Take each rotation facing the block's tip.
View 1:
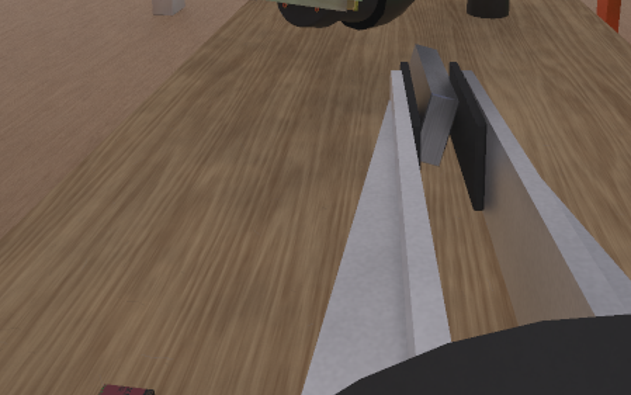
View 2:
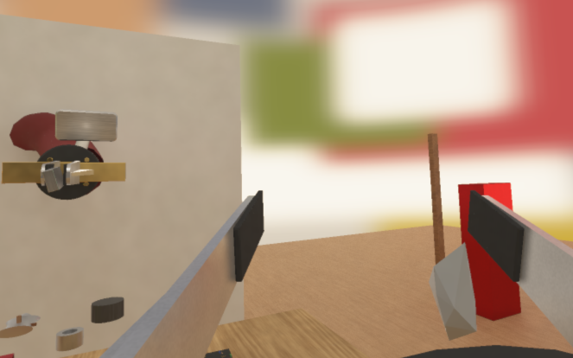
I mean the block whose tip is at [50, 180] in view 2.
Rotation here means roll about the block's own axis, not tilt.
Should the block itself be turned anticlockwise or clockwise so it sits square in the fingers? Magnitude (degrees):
16° clockwise
